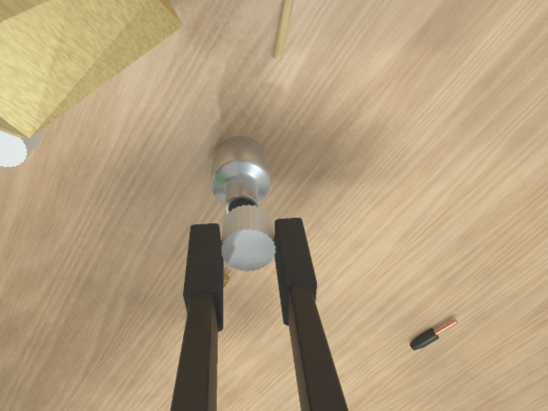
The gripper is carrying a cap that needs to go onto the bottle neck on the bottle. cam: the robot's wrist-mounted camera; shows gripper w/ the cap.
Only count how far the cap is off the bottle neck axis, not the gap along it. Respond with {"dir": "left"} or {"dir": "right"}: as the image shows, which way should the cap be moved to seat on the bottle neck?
{"dir": "left"}
